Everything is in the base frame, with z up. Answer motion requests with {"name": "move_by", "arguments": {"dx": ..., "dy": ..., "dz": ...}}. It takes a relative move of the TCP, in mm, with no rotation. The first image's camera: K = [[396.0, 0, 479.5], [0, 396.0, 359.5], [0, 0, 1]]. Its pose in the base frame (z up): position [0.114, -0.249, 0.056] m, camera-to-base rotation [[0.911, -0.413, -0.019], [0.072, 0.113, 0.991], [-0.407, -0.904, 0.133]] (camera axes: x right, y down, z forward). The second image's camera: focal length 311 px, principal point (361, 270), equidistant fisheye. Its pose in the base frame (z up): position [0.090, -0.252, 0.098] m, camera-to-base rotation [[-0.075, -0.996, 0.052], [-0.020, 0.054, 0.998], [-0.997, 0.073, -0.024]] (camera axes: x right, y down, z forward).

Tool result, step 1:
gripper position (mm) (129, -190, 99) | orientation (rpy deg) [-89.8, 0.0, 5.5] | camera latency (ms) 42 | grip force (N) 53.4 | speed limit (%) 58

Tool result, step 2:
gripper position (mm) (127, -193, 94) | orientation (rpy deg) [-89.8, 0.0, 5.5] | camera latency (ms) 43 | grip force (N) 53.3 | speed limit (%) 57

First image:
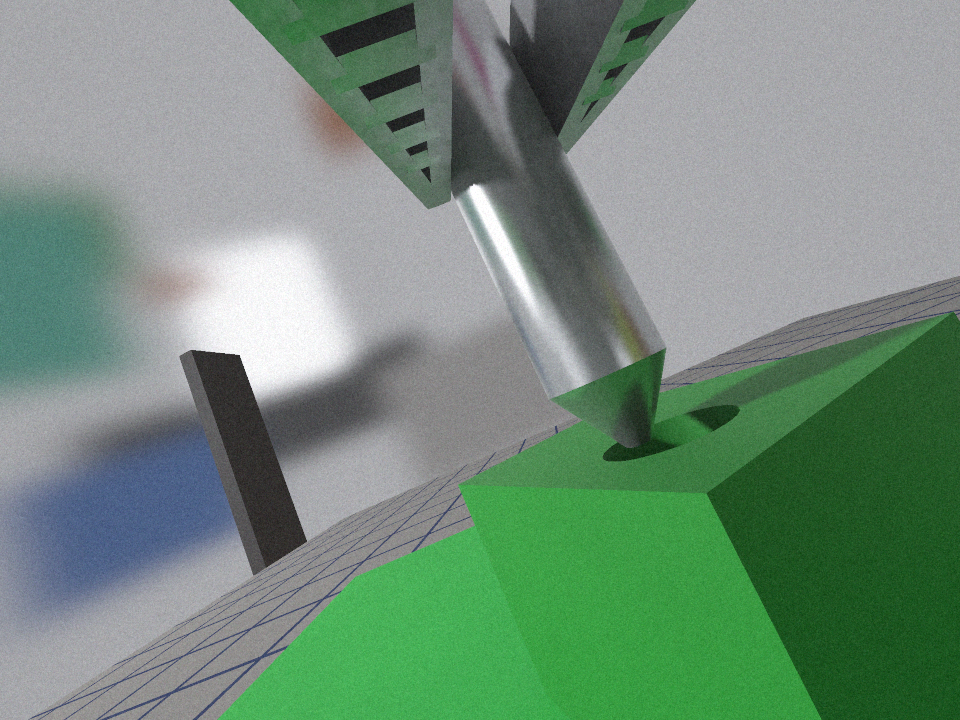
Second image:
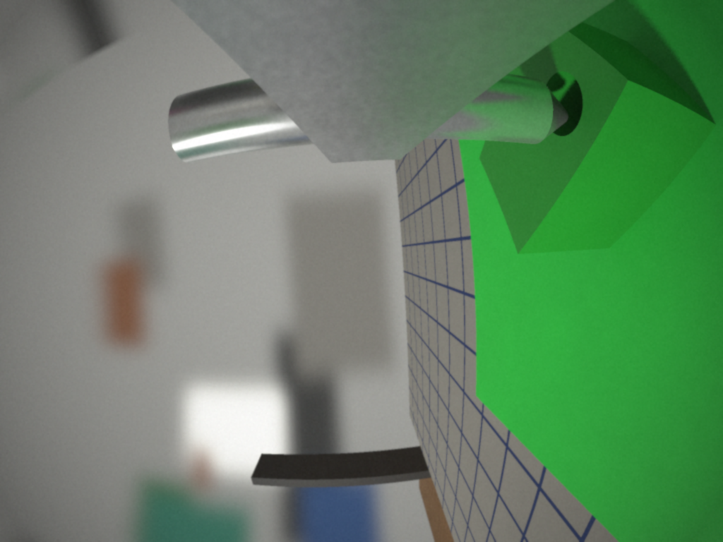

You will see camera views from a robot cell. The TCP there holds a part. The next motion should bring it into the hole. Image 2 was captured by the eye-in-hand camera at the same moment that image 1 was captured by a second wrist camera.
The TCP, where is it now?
(127, -193, 94)
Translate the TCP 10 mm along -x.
{"name": "move_by", "arguments": {"dx": -10, "dy": 0, "dz": 0}}
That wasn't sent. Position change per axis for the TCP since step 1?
(-2, -3, -5)
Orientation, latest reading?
[-89.8, 0.0, 5.5]
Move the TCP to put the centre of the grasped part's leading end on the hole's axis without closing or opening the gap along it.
{"name": "move_by", "arguments": {"dx": 4, "dy": 0, "dz": 0}}
